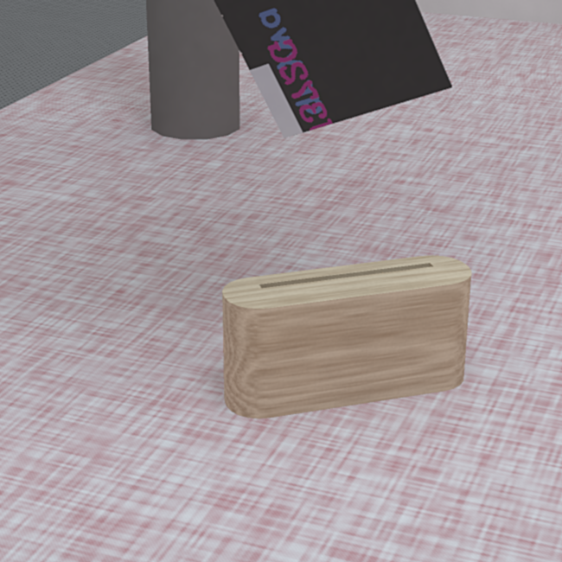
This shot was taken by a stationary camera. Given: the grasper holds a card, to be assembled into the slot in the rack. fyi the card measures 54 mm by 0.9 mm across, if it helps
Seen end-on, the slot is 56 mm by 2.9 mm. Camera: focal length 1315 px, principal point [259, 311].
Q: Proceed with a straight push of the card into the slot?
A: No. Swing the card's upper end 25° right and 7° farther from the camera, pivoting on its tip. Roll it 35° counterclockwise, as seen from its upper end. Shift the card 4.0 mm left and 1.2 mm farther from the camera. Then push it straight in.
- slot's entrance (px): [347, 275]
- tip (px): [365, 113]
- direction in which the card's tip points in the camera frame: [0.43, 0.77, 0.46]
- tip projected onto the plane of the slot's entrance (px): [360, 277]
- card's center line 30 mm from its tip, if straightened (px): [369, 9]
